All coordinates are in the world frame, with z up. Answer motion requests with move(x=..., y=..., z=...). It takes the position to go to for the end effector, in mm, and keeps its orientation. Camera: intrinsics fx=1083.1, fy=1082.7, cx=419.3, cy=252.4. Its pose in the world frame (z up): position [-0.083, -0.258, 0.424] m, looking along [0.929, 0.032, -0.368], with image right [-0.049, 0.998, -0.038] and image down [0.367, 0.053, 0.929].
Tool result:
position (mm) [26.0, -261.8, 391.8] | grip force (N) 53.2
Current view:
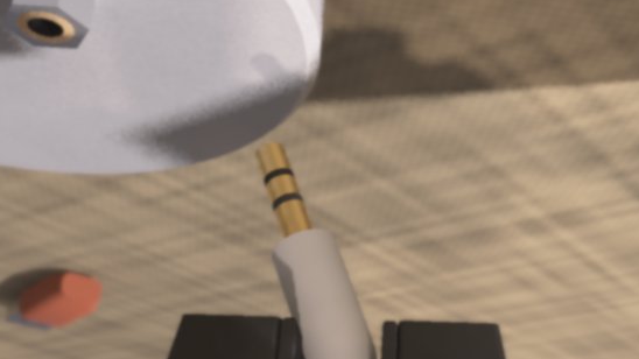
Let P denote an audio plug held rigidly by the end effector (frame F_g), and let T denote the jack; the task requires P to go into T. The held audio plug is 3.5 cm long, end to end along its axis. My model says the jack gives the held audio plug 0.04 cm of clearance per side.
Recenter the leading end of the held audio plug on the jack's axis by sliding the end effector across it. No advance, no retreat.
move(x=27.0, y=-289.8, z=391.8)
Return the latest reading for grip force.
53.2 N
